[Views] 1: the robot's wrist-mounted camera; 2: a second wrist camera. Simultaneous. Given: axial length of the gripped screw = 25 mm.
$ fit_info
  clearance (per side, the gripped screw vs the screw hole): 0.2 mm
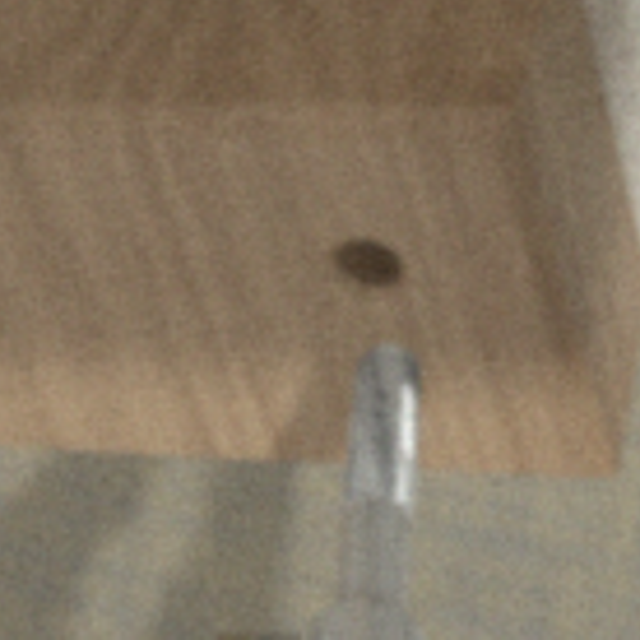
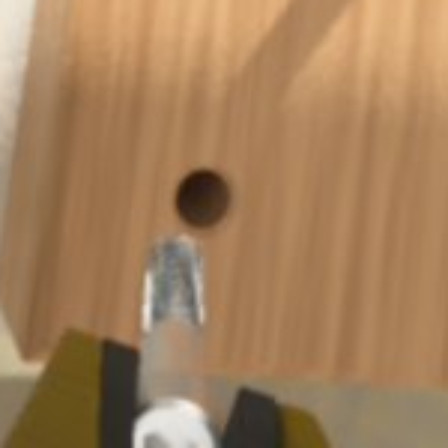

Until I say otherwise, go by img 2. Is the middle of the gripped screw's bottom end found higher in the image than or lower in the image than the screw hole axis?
Lower

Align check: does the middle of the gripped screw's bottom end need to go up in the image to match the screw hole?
Yes

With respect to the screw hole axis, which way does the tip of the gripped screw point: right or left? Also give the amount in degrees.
Right, 14 degrees

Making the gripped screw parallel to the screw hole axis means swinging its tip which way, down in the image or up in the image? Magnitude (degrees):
Down, 8 degrees
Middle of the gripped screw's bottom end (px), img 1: [389, 369]
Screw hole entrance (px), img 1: [367, 269]
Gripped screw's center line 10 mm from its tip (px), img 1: [379, 489]
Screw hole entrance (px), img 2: [204, 201]
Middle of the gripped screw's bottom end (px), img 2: [175, 260]
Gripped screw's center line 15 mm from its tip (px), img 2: [171, 367]
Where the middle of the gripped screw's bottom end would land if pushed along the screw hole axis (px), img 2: [147, 223]
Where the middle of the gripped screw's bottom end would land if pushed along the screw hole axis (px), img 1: [425, 249]

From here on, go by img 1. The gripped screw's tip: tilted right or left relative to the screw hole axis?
Left

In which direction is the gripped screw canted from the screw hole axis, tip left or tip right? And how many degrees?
Left, 7 degrees
